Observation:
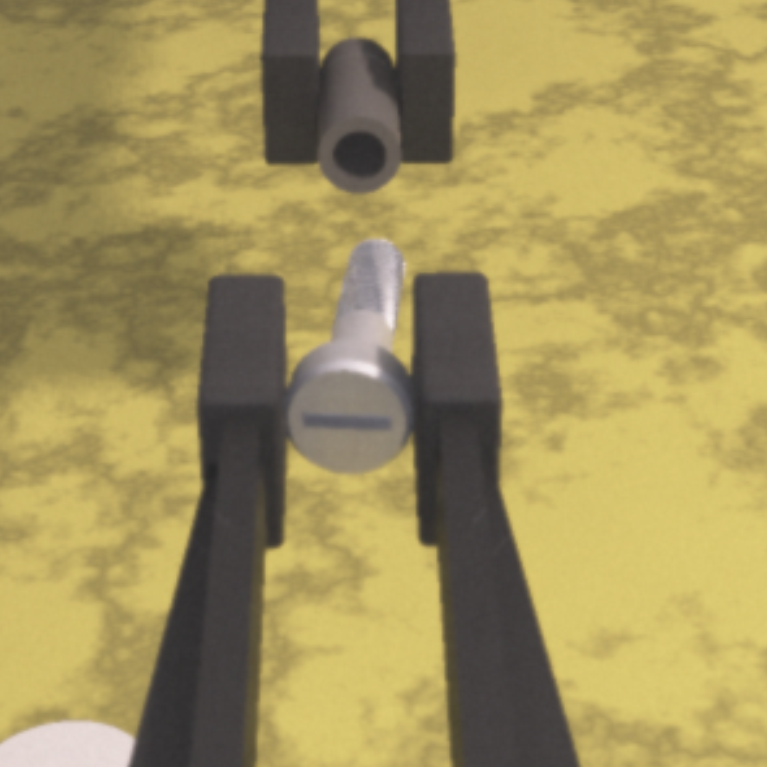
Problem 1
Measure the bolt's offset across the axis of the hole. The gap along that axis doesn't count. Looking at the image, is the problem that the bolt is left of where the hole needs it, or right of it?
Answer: It's right of it.

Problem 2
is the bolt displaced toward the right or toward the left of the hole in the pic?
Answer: toward the right

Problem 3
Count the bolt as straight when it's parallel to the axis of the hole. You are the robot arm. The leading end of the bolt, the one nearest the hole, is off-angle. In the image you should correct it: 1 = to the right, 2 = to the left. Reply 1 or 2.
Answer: 2

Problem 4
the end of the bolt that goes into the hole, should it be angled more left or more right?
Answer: left

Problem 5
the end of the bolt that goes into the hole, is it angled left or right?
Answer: right
